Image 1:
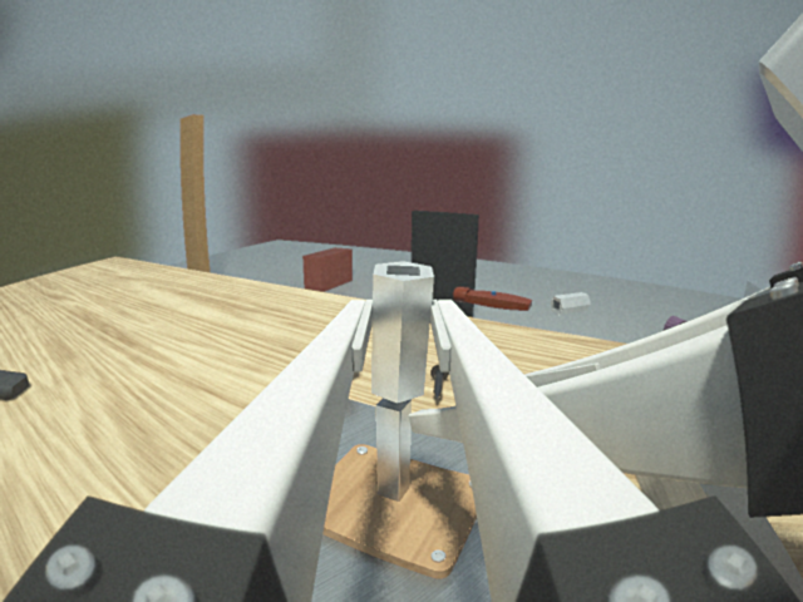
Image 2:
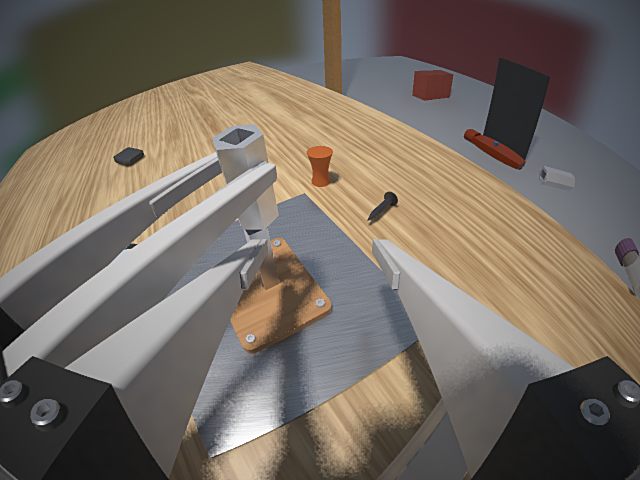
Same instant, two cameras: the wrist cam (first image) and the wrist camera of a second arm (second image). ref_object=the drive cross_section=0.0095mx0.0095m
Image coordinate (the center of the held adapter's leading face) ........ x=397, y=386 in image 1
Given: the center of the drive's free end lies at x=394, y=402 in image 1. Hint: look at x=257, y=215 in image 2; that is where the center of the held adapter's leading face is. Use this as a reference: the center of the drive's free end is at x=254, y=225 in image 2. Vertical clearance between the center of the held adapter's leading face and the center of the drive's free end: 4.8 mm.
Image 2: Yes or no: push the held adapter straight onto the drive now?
No. Tilt the held adapter's tail end 4.0° further from the camera, pivoting on its bottom. Roll it 25.4° clockwise, as seen from its tail end. Move the held adapter 2 mm to the left. Then guide it straight on.
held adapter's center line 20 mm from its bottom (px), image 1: x=400, y=333
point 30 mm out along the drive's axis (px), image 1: x=394, y=318
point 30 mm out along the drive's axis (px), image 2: x=240, y=169
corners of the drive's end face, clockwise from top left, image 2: x=241, y=224, x=259, y=216, x=267, y=227, x=248, y=235
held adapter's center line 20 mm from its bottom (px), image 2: x=248, y=180
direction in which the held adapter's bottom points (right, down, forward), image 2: [0.05, 0.65, 0.76]
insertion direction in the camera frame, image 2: [0.04, 0.70, 0.71]
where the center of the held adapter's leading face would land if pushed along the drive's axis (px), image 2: x=259, y=223
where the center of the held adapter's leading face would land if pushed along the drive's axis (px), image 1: x=397, y=398
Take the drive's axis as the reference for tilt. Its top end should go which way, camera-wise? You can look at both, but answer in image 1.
Away from the camera.
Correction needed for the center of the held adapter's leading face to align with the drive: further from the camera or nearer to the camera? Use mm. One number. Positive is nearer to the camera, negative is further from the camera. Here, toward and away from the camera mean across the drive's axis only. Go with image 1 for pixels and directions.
2
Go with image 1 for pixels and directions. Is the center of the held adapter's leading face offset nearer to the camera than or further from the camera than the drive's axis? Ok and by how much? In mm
2 mm further
